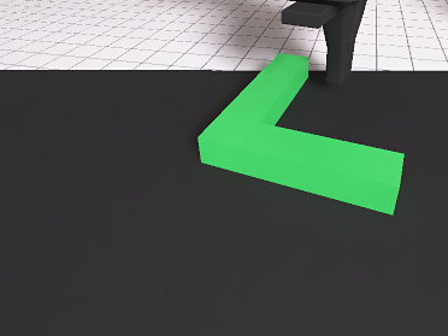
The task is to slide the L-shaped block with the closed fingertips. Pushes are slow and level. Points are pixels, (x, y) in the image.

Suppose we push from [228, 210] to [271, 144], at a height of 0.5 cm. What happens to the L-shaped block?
It slides along with almost no turn.

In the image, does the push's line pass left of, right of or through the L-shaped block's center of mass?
Through it

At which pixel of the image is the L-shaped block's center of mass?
[281, 121]

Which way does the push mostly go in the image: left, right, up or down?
up
